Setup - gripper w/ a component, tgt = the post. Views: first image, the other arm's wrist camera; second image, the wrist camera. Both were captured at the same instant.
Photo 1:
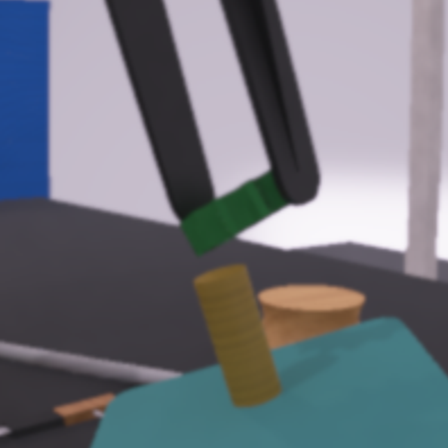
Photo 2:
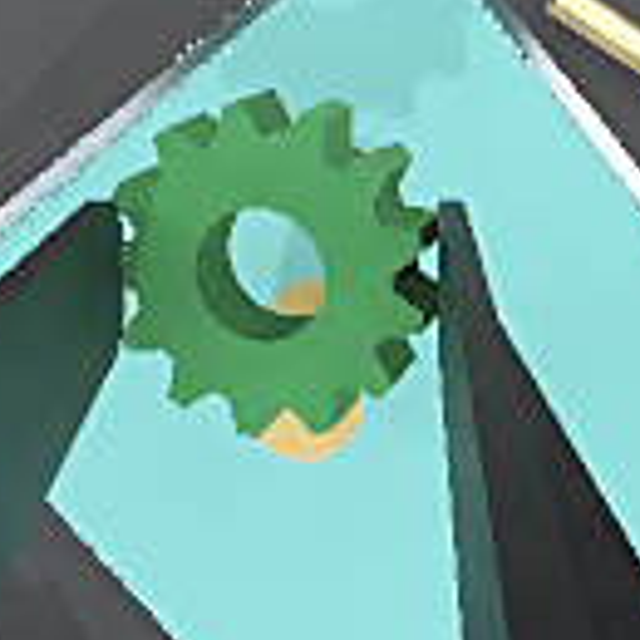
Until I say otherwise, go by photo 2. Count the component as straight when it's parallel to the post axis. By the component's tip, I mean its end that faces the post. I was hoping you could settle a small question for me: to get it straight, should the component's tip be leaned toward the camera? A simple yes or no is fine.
No

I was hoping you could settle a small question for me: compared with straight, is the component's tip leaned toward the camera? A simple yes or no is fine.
Yes

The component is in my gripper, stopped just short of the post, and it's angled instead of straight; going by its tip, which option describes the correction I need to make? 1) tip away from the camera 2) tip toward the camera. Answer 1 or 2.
1

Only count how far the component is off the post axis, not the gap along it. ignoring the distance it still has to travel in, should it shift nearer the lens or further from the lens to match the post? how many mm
further from the lens, 18.5 mm

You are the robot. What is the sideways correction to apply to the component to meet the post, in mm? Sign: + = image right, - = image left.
+4.5 mm

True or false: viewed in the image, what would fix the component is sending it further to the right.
True

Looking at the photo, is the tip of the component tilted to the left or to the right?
To the right.
